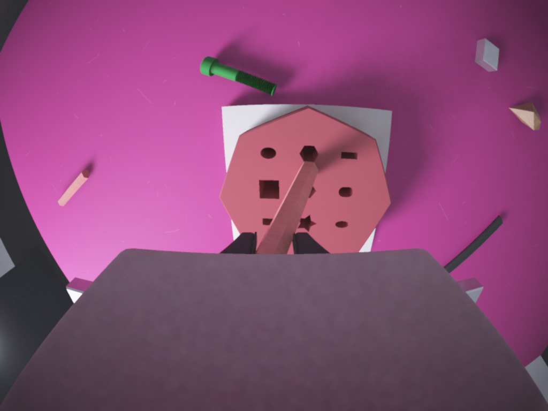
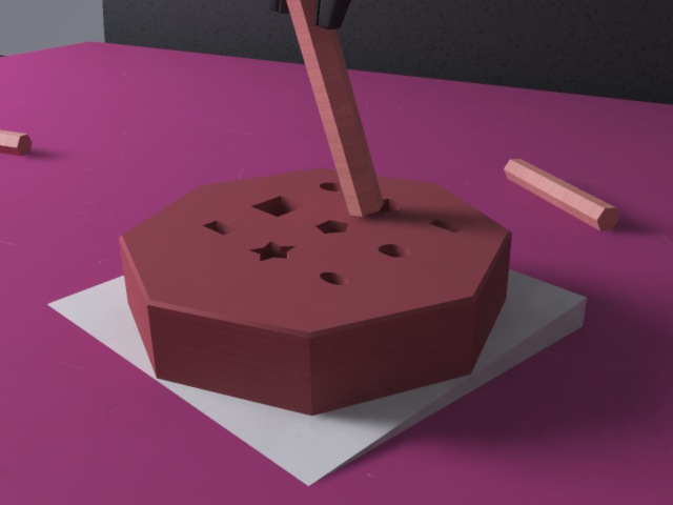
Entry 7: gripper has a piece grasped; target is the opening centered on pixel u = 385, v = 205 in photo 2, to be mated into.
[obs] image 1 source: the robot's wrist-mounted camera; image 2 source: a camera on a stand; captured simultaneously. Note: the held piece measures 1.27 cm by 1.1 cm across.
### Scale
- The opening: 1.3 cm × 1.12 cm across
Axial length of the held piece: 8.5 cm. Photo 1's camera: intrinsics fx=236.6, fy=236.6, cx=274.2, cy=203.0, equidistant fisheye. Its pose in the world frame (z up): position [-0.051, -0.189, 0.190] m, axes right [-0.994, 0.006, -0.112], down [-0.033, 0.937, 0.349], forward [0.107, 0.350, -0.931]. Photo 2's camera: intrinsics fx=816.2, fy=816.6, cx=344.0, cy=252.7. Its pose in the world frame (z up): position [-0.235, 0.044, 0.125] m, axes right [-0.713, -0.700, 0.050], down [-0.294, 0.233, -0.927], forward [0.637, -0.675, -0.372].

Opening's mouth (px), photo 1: (309, 153)
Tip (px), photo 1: (309, 169)
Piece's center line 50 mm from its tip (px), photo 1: (289, 212)
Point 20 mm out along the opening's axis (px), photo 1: (309, 161)
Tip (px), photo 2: (366, 209)
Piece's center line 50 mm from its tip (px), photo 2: (326, 68)
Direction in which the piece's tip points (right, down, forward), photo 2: [0.27, 0.88, 0.38]
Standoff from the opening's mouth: 1.7 mm
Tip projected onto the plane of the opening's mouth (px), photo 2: (366, 213)
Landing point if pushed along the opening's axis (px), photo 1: (309, 168)

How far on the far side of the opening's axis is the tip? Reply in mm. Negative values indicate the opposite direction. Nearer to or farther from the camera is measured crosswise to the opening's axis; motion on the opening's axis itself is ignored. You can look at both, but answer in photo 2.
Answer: -7.7

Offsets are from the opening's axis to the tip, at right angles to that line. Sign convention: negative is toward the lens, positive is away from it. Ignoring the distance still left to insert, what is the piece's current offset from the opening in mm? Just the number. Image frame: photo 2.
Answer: -7.7
